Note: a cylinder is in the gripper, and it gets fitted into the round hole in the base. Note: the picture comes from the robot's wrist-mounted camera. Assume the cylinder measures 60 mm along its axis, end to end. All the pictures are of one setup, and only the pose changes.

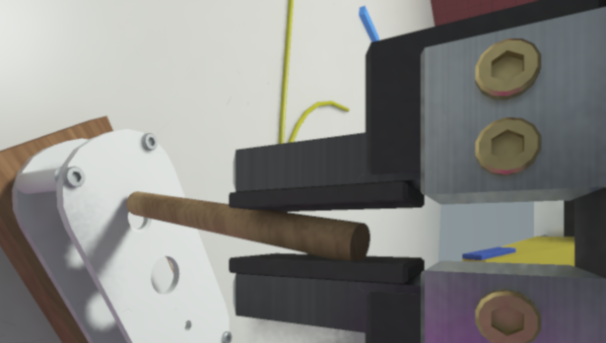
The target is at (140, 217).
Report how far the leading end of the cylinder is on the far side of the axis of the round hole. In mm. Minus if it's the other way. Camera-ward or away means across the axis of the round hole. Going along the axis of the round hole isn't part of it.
-2.1

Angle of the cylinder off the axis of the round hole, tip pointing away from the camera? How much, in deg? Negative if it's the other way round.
10.9
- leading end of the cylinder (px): (137, 203)

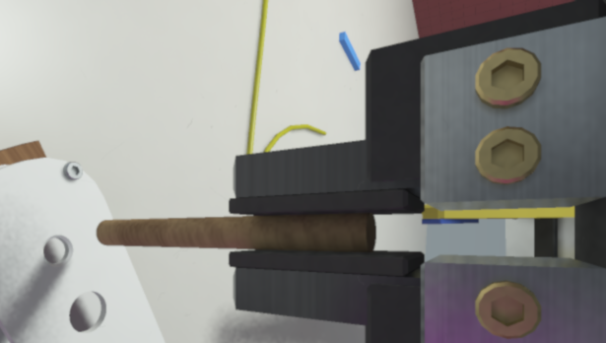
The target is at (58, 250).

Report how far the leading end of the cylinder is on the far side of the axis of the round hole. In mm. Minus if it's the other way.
3.9

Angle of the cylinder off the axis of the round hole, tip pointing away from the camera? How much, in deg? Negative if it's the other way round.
0.0
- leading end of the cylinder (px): (107, 232)

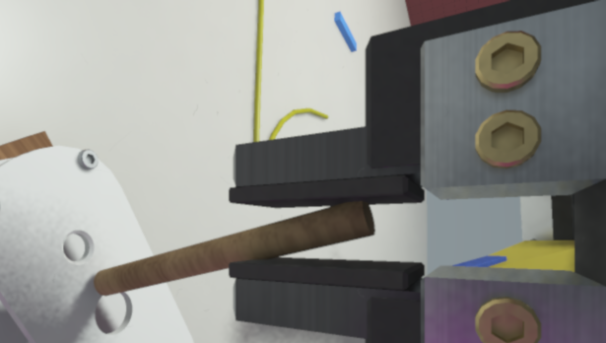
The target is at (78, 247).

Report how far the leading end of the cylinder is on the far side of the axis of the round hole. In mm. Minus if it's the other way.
5.4

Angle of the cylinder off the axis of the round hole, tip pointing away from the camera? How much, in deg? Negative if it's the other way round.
-0.7
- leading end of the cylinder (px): (105, 282)

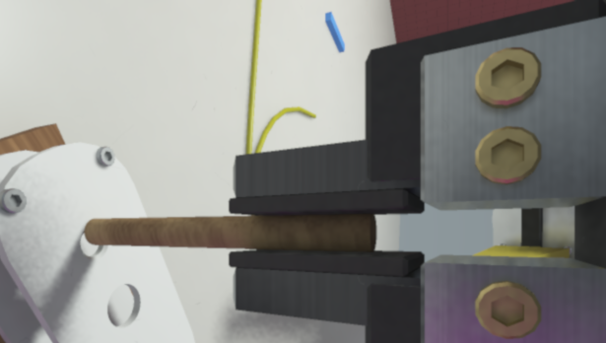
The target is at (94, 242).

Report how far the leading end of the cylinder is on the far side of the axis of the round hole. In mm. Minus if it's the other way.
0.0

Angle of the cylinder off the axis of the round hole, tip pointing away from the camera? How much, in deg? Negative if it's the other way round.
0.0
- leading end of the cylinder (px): (95, 231)

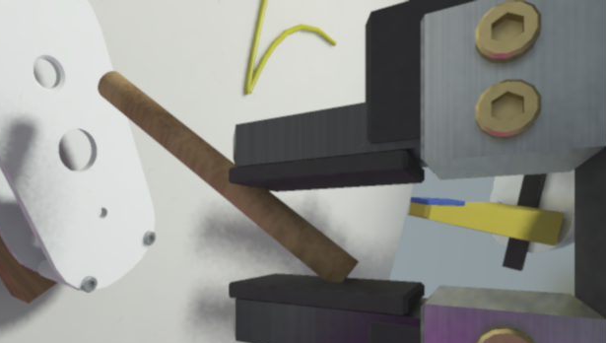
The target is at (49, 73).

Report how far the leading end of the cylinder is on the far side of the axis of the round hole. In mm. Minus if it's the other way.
1.2
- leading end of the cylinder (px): (110, 84)

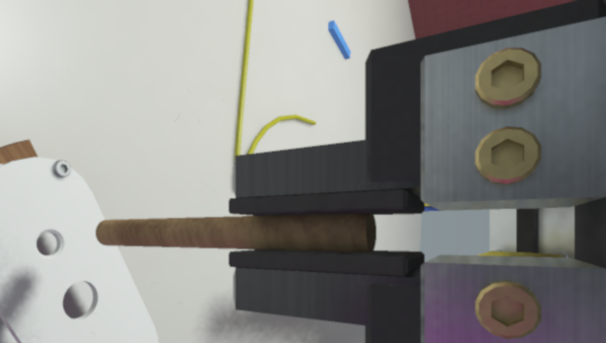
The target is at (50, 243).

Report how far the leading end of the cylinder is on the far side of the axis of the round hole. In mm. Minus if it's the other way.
0.8

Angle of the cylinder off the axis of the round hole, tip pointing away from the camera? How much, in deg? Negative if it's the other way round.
0.0
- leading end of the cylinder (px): (106, 232)
